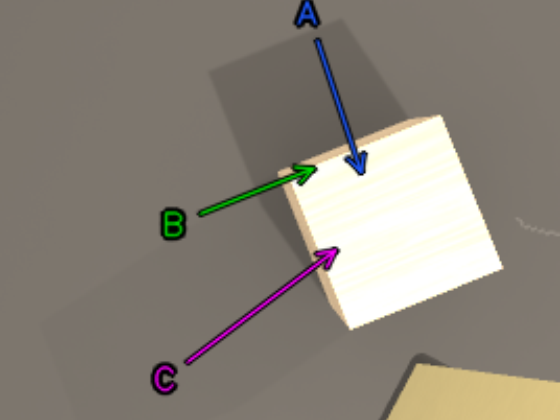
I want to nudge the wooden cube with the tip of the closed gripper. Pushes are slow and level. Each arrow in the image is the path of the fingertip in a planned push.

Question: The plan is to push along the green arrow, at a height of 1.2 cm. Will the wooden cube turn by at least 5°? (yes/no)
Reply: yes
